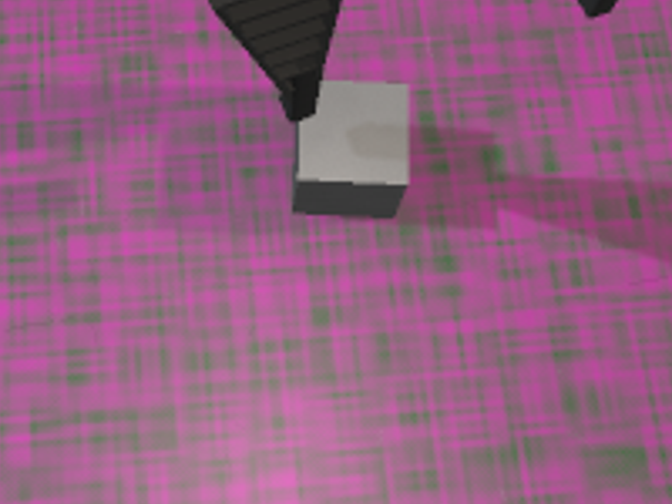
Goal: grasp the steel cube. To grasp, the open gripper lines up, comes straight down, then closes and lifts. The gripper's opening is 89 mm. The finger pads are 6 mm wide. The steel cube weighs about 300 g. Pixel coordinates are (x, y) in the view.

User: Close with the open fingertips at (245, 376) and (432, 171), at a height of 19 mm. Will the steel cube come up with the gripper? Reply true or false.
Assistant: false
